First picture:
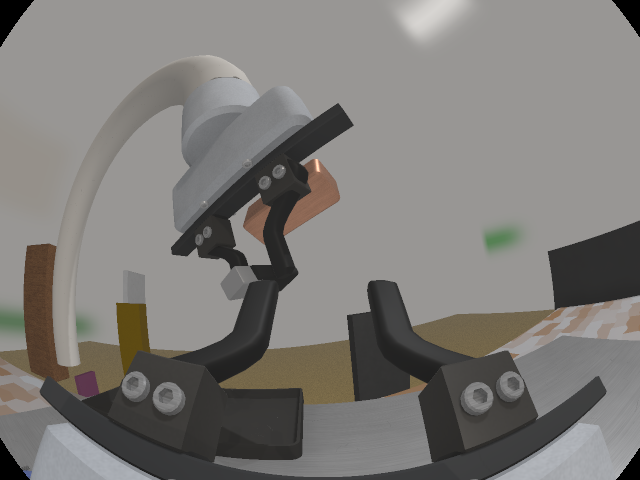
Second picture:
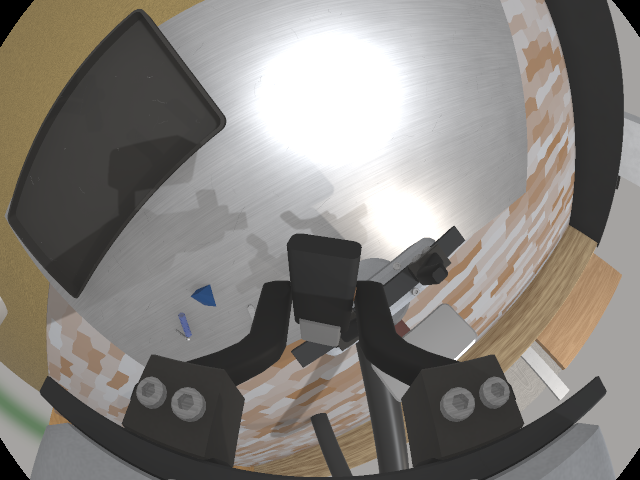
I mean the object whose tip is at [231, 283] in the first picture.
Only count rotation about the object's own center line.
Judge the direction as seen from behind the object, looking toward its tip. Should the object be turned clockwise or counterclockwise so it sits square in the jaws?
counterclockwise
